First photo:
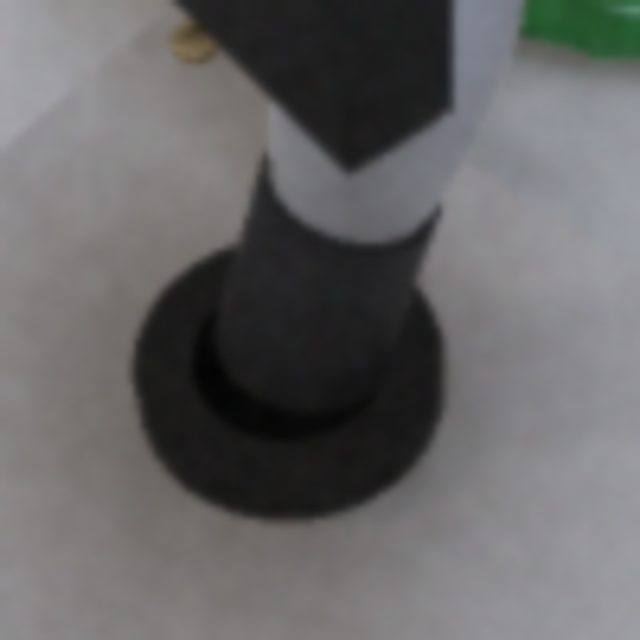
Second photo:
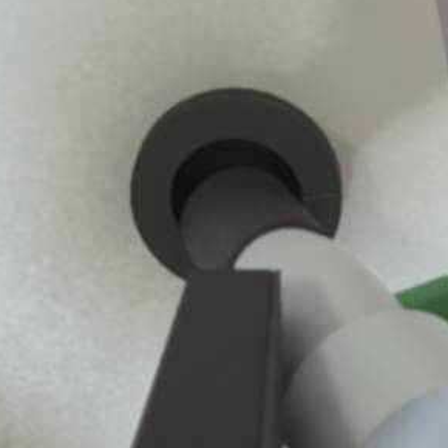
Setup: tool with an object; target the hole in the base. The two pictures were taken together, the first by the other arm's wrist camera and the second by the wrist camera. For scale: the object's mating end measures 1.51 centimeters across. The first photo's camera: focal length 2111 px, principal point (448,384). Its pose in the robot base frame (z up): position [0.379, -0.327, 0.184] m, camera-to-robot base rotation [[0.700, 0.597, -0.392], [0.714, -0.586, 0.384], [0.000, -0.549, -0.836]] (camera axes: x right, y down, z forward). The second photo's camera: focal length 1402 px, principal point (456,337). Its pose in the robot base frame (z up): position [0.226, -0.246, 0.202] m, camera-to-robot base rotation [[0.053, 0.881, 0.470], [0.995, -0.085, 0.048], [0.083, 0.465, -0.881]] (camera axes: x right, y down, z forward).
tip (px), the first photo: (299,352)
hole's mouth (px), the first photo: (288,358)
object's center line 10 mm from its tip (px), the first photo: (325,268)
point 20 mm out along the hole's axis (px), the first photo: (273,218)
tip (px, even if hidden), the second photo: (236,220)
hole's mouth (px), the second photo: (236,200)
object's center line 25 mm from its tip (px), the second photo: (300,301)
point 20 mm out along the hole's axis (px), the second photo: (227,265)
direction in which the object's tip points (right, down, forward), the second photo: [-0.42, -0.44, 0.79]
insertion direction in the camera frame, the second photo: [-0.08, -0.47, 0.88]
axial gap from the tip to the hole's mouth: 3 mm
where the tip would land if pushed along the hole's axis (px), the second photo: (237,212)
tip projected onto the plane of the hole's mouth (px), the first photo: (300,369)

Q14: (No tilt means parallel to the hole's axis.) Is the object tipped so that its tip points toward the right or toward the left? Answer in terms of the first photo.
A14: Its tip points toward the left.

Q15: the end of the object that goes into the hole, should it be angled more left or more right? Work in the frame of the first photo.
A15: right

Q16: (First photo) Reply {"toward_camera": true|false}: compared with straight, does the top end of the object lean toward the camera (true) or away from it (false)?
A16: {"toward_camera": false}

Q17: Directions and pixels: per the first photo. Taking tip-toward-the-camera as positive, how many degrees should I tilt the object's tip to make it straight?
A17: -11 degrees

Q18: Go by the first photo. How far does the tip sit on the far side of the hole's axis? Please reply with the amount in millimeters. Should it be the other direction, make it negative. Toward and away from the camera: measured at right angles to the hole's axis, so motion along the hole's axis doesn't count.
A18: -1
